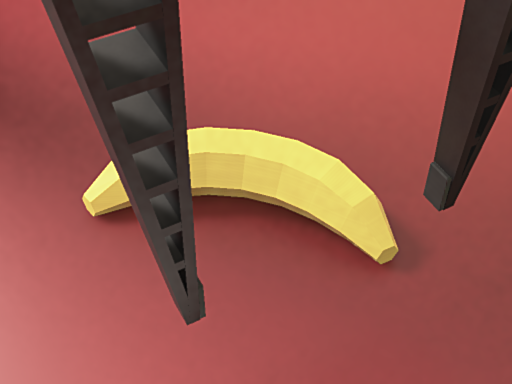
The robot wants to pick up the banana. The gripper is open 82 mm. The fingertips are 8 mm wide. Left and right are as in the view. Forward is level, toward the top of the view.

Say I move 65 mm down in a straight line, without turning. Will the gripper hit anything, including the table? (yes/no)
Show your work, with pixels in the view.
Path of the gripper's tip: (321, 252) to (310, 361)
Height above the table: 54 mm to -11 mm
After 54 mm, a finger hits the table at (403, 291).
Answer: yes
